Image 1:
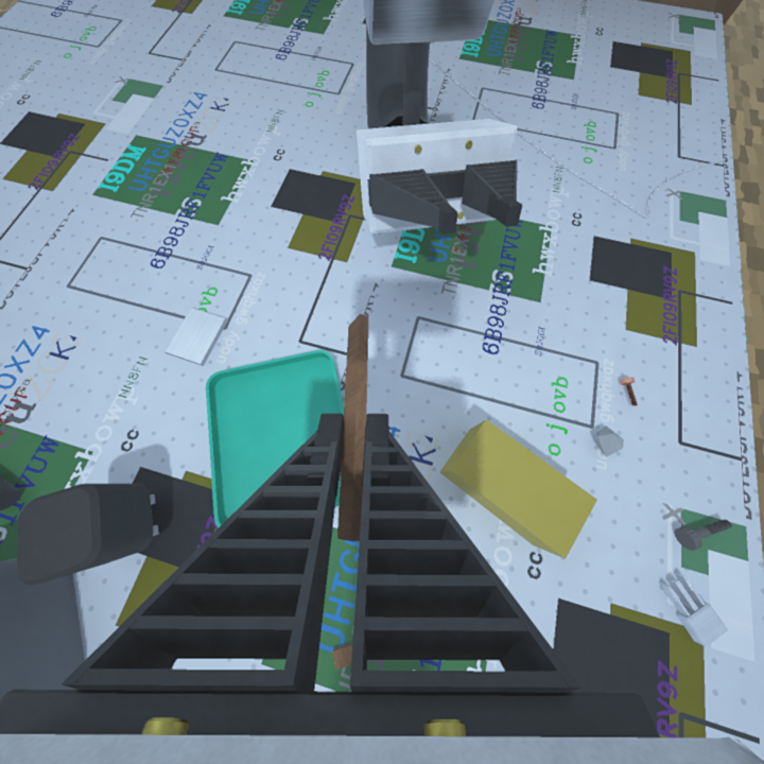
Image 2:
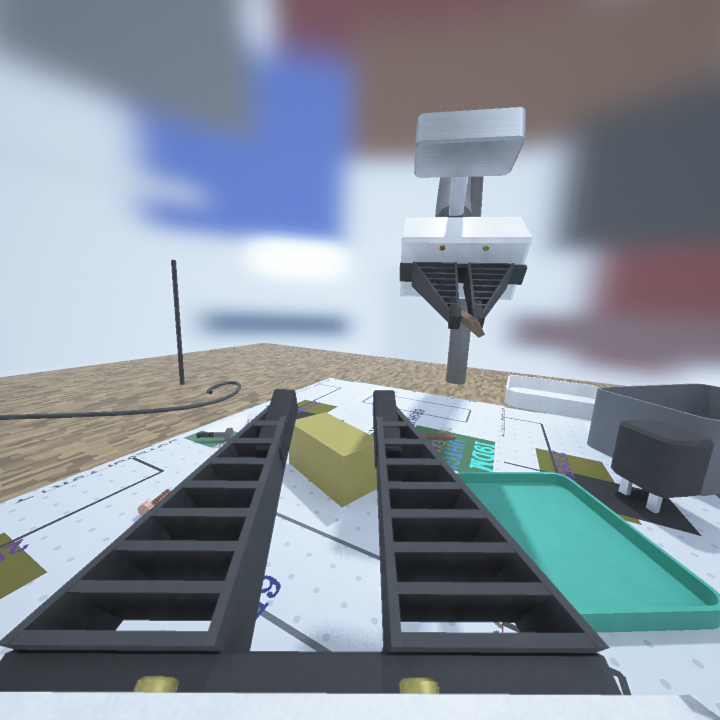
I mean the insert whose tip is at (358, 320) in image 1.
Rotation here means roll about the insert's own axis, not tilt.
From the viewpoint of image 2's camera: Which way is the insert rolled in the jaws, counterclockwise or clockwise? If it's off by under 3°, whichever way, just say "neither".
Counterclockwise
